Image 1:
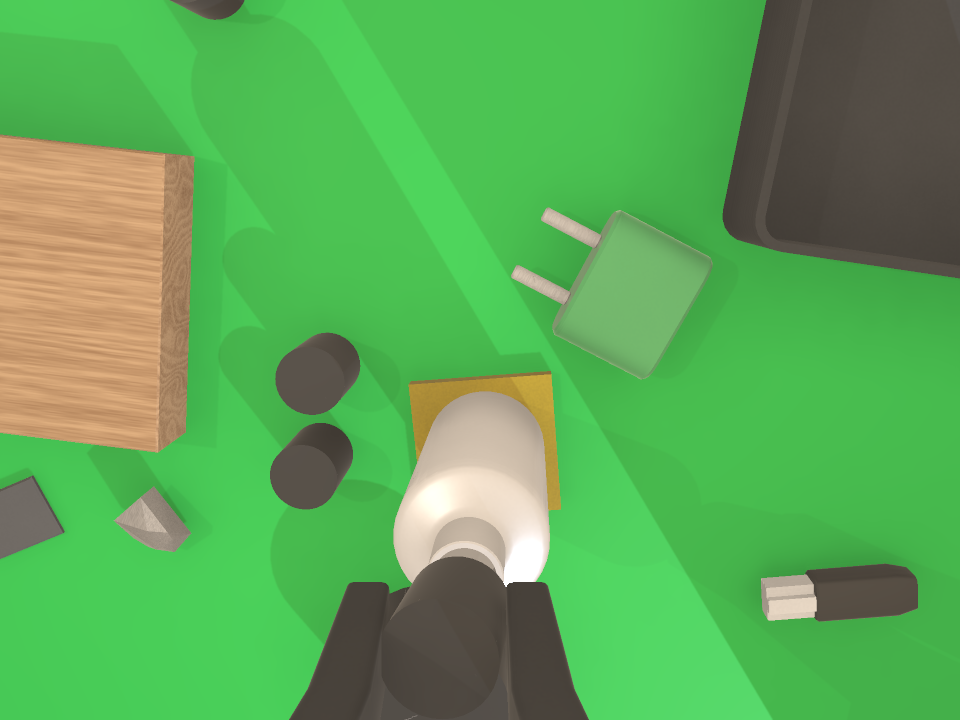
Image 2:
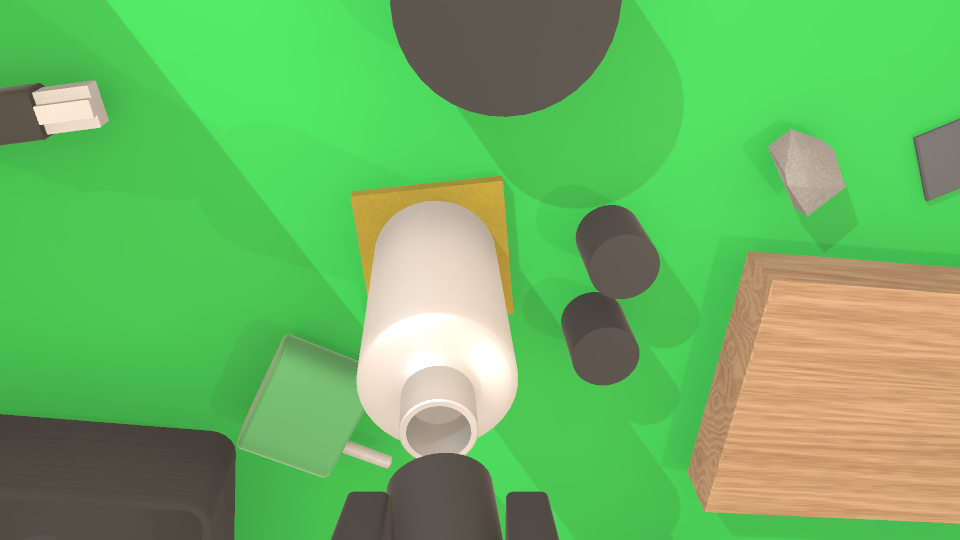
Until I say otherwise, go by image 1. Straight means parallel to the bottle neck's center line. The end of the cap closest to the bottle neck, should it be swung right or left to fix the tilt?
It should be swung left.
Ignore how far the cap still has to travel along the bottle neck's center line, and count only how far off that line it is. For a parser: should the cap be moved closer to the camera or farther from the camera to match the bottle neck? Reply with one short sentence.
It should be moved farther from the camera.
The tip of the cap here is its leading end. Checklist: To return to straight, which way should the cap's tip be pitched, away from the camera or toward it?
The tip should be pitched 7.6° toward the camera.
